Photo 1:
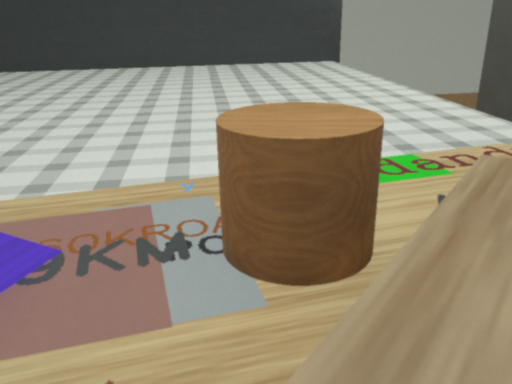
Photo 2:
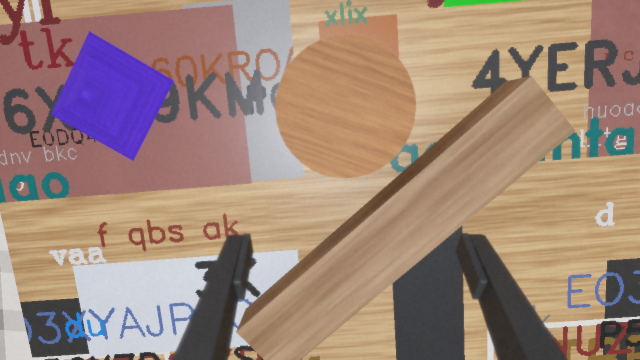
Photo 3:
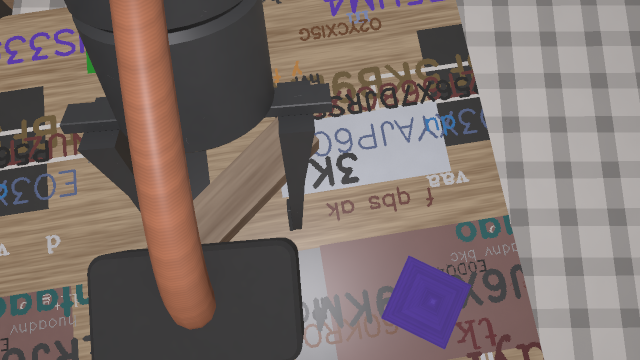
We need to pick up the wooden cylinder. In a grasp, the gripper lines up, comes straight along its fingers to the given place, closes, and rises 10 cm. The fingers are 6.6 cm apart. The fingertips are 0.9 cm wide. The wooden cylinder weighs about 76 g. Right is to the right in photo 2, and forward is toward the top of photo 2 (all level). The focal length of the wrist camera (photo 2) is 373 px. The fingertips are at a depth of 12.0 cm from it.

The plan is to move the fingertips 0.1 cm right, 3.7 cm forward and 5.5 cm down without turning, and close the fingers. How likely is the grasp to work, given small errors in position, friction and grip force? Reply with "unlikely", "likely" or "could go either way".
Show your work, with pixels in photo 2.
Open fingertips: (275, 124) and (422, 123)
Their height above the table: 3.4 cm
Way in: clear.
The fingers overlap it by 2.1 cm from their tips.
Width at the pads: 5.6 cm
Once gripped, the pads press on it about 5° from head-on.
Weight: about 76 g
Center of mass: (342, 110)
The pads can hold that.
Answer: likely

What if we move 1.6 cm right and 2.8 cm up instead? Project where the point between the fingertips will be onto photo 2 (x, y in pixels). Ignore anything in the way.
(428, 278)

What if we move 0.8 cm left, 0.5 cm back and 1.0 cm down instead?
(330, 247)

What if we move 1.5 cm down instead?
(351, 228)
